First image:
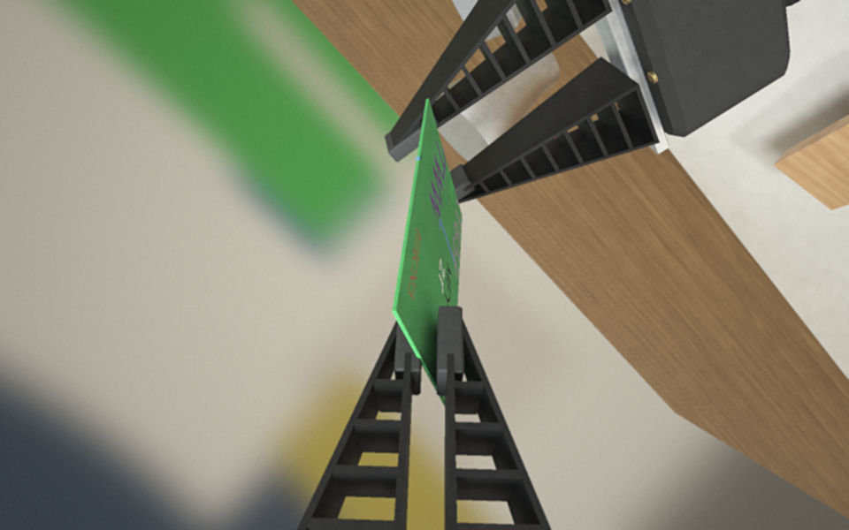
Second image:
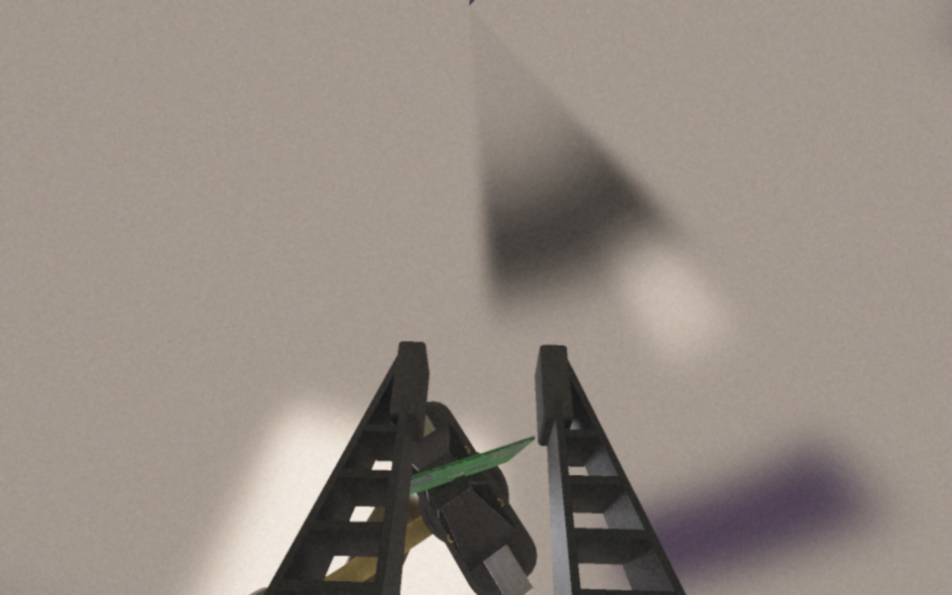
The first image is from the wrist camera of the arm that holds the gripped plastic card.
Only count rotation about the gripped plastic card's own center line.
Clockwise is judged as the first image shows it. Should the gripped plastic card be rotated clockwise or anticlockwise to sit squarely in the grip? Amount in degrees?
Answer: 16 deg clockwise
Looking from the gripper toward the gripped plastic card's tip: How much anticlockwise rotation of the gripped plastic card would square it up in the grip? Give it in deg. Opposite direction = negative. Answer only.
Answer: -16
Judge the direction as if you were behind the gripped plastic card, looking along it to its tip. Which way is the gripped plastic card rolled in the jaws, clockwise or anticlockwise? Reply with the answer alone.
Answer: Anticlockwise
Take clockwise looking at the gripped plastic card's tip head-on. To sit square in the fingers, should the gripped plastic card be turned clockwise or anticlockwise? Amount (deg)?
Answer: 16 deg anticlockwise
